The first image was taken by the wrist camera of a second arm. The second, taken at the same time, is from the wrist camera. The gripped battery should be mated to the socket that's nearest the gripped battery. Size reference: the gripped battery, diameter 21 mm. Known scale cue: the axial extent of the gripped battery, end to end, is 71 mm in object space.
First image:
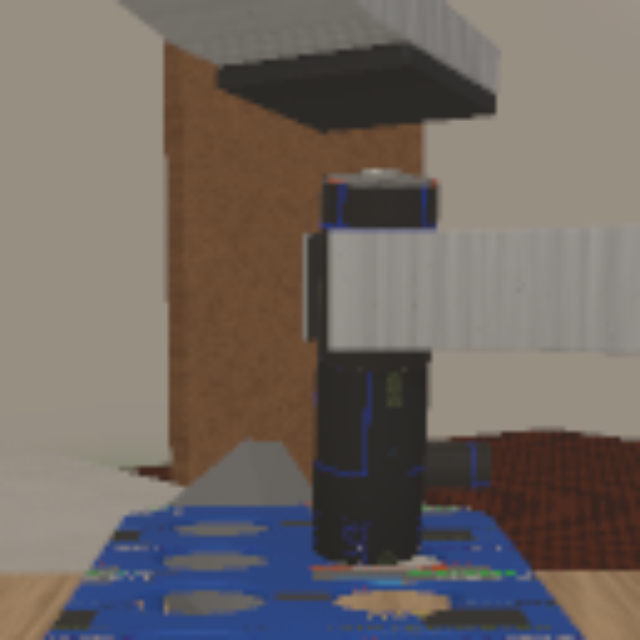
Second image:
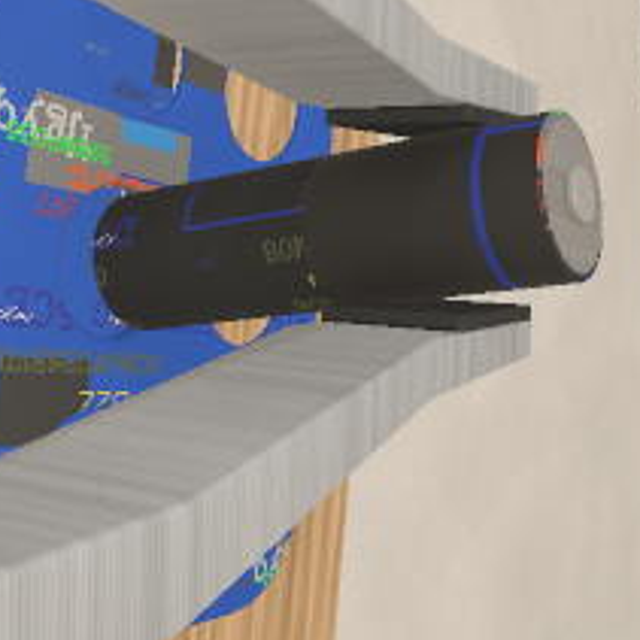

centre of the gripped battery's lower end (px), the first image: (365, 548)
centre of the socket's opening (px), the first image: (384, 555)
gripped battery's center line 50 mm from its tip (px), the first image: (376, 290)
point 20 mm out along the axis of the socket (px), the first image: (385, 453)
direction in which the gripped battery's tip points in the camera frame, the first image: [-0.02, 0.95, 0.30]
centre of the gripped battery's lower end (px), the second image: (141, 262)
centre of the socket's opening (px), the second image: (116, 262)
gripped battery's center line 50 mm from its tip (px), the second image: (428, 218)
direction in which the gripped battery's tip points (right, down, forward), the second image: [-0.86, 0.12, 0.50]
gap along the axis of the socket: 0.002 m
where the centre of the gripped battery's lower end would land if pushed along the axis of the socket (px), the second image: (133, 261)
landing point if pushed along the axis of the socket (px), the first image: (365, 556)

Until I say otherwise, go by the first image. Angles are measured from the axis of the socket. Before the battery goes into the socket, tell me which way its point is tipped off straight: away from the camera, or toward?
Away

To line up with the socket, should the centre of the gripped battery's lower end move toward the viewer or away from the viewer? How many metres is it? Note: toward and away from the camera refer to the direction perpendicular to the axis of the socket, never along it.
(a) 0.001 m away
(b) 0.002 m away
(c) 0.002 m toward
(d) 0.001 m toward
a

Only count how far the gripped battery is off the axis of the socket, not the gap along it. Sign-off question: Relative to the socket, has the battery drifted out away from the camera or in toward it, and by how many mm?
In toward the camera, 1 mm

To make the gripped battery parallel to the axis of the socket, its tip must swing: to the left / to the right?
right

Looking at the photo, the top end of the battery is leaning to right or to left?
right

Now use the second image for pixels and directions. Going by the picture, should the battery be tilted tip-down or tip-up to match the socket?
tip-up

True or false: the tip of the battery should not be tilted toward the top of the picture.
False
